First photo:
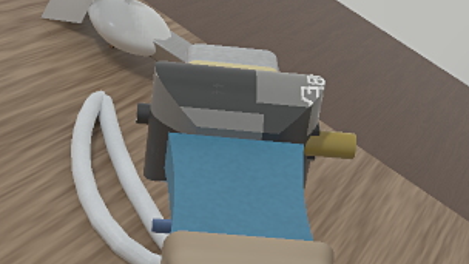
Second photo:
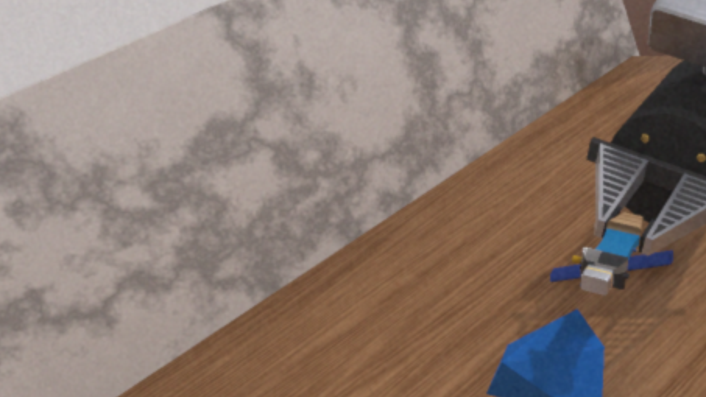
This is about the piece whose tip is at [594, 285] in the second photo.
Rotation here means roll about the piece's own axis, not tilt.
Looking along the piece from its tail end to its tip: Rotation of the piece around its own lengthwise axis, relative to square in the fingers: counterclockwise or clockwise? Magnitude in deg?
8° clockwise
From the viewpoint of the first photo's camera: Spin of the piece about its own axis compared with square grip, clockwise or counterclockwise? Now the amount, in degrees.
8° clockwise
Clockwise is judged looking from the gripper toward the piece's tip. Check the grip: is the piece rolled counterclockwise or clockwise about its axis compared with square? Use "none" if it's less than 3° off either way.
Clockwise
